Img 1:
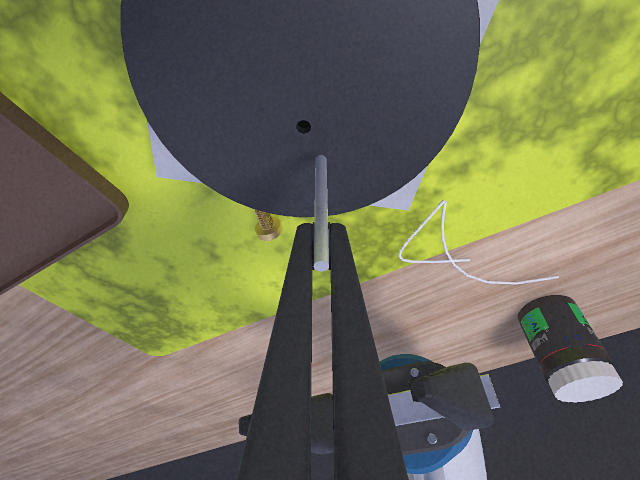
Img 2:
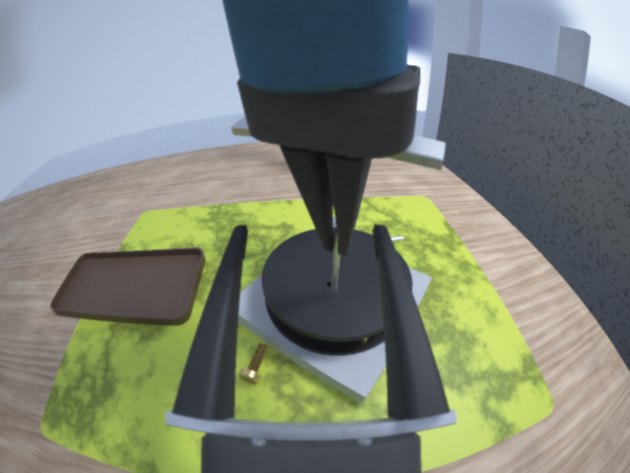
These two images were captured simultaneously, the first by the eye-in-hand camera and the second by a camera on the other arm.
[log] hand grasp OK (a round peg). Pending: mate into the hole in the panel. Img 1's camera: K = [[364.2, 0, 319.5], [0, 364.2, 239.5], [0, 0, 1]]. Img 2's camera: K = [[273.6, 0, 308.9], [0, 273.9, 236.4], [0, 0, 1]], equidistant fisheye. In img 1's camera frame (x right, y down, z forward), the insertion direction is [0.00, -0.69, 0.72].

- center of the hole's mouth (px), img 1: (303, 127)
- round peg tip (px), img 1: (320, 159)
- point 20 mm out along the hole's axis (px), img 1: (302, 150)
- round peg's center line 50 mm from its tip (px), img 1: (321, 234)
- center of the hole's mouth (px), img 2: (330, 284)
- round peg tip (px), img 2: (334, 289)
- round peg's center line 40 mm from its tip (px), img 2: (336, 253)
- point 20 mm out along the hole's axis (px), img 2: (331, 268)
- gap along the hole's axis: 9 mm
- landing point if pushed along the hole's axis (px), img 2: (333, 296)
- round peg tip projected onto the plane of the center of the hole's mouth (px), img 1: (320, 149)

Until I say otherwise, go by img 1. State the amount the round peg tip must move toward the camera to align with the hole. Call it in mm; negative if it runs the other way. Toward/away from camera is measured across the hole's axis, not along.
+11

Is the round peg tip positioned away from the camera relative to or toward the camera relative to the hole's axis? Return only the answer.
away

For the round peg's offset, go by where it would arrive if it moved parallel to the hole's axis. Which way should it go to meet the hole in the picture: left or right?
Left

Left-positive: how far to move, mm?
8 mm

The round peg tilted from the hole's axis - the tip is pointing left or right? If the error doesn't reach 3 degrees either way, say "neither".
neither

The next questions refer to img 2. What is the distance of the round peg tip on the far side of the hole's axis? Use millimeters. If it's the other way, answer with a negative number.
-13

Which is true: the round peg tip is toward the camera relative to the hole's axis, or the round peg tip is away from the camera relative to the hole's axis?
toward
